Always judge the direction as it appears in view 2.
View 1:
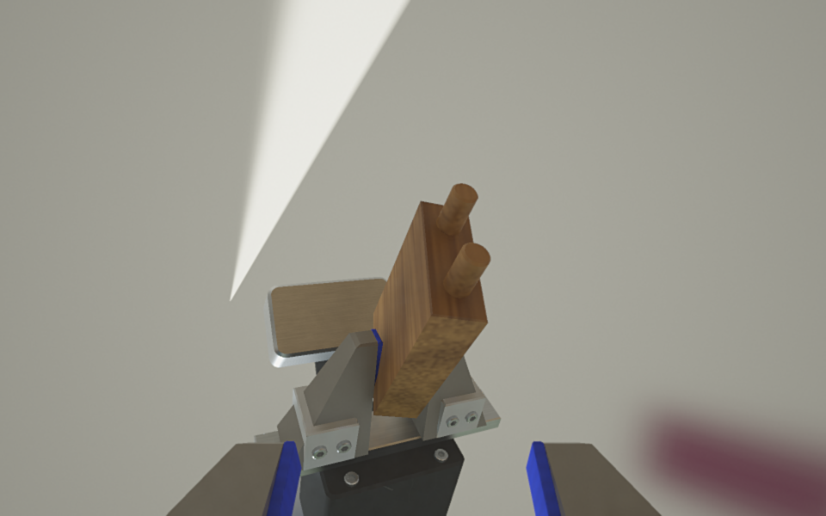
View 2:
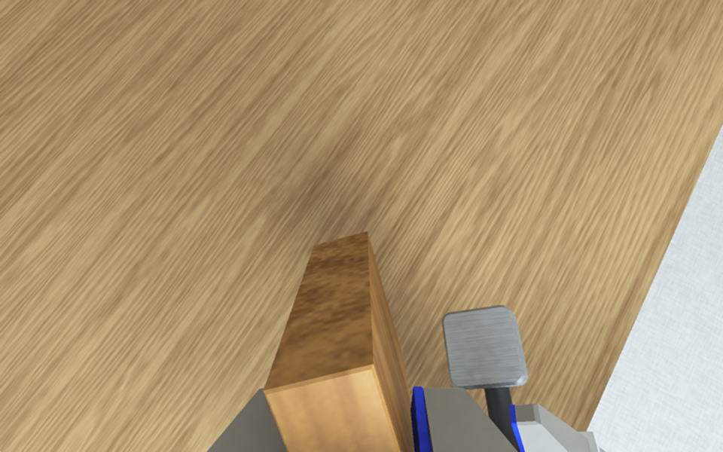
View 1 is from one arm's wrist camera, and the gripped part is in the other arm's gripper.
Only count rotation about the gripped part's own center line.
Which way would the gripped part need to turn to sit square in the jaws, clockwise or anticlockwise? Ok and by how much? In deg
15.5° clockwise
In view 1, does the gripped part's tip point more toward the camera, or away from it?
toward
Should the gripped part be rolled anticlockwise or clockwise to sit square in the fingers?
clockwise
